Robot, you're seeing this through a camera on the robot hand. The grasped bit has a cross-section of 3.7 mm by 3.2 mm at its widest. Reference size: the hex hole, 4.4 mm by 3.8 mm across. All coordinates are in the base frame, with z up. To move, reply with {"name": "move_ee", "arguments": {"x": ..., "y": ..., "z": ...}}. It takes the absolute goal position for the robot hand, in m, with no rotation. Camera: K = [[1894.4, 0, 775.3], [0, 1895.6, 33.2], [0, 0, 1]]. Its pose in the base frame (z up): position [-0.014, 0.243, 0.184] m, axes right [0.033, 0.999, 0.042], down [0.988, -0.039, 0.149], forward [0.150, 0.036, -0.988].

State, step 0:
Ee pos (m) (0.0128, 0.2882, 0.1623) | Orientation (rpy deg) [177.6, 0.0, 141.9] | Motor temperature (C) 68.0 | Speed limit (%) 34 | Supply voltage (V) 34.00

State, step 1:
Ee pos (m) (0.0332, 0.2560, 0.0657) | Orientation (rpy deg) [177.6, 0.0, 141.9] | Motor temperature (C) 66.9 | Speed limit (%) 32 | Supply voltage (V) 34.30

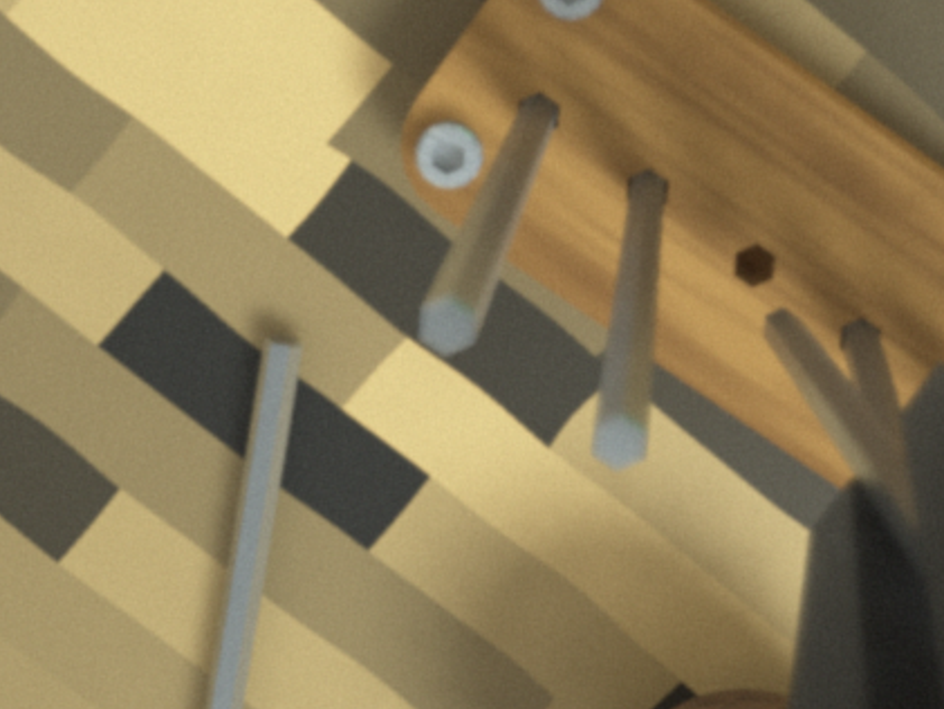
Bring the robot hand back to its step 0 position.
{"name": "move_ee", "arguments": {"x": 0.0128, "y": 0.2882, "z": 0.1623}}
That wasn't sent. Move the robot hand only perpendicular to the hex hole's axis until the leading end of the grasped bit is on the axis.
{"name": "move_ee", "arguments": {"x": 0.0296, "y": 0.2539, "z": 0.0657}}
